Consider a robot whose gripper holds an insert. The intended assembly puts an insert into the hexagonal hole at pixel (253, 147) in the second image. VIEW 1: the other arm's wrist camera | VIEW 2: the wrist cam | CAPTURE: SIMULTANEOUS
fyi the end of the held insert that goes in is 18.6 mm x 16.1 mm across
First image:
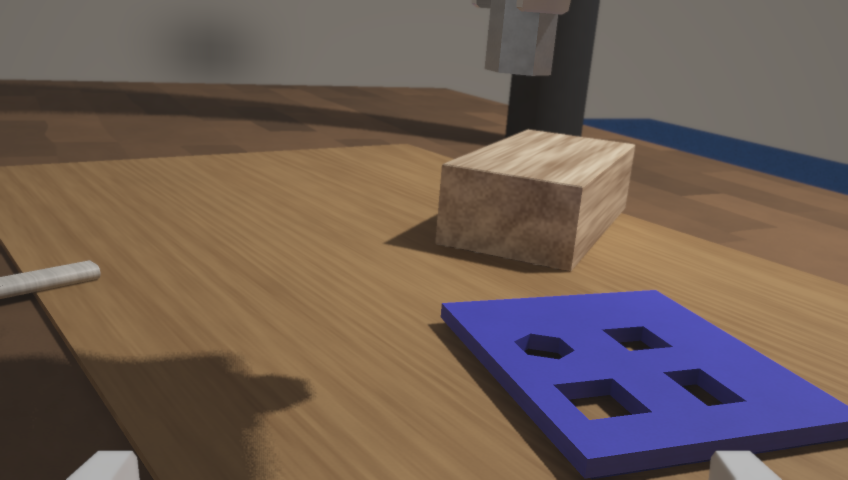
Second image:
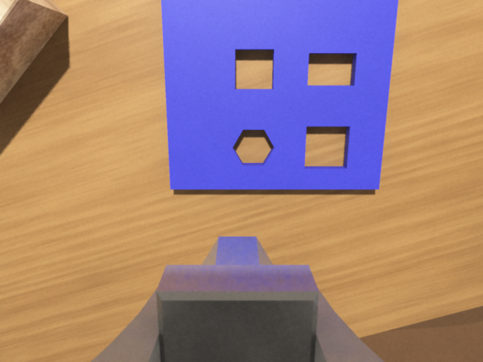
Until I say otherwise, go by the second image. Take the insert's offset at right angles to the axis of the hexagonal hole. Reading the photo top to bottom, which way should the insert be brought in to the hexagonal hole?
Toward the top

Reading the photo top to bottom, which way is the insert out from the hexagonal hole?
Toward the bottom

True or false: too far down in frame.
True

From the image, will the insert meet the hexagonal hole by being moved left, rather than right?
No

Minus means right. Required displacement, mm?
-7 mm
